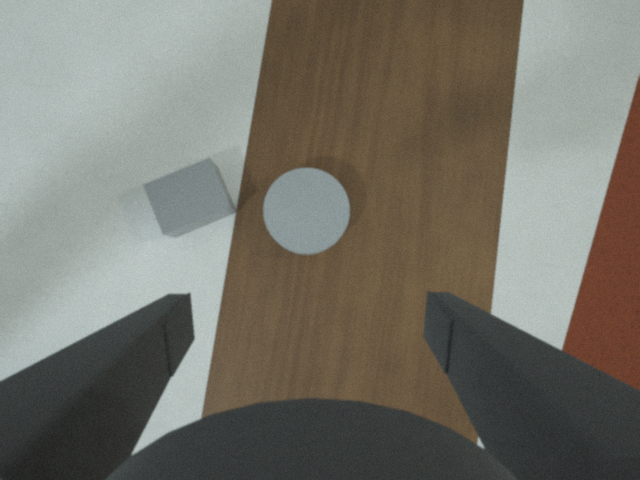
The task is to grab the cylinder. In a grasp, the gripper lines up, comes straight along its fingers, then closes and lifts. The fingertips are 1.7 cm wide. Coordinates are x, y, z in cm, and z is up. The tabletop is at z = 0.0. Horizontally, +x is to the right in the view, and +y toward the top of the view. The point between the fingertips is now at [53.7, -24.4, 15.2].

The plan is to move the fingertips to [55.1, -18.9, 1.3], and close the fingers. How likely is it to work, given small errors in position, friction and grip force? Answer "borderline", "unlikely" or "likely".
unlikely

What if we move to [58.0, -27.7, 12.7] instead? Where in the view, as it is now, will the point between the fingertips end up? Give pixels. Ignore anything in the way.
[419, 392]

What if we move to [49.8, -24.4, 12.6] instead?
[212, 307]

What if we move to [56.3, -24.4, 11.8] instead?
[373, 305]

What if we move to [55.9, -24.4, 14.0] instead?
[371, 312]
